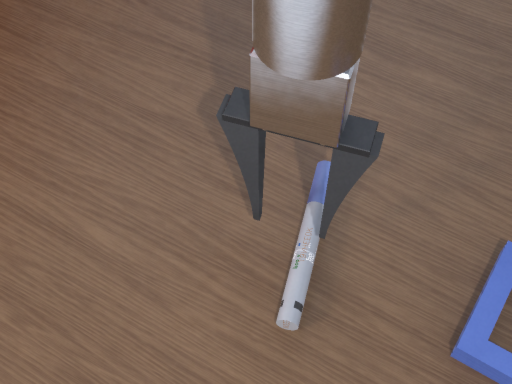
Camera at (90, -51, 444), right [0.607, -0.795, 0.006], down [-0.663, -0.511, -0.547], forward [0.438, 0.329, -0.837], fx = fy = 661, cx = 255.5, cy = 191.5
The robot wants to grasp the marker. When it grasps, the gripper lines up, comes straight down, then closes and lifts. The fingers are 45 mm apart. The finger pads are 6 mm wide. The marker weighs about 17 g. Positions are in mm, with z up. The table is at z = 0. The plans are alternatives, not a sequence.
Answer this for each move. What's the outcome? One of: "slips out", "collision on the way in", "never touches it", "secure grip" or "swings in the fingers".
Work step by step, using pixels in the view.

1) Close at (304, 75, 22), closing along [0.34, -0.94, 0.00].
Open fingertips: (264, 217) and (322, 233)
Their height above the table: 22 mm
Way in: clear.
Between the pads: nothing. They close 6 mm short of it.
Answer: never touches it

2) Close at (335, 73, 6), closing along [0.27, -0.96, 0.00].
Open fingertips: (289, 201) and (344, 219)
Their height above the table: 6 mm
Way in: clear.
The fingers overlap it by 10 mm from their tips.
Width at the pads: 16 mm
Once gripped, the pads press on it about 5° from head-on.
Weight: about 17 g
Center of mass: (308, 239), 29 mm horizontally from the middle of where it's gripped
The pads can hold that.
Answer: secure grip
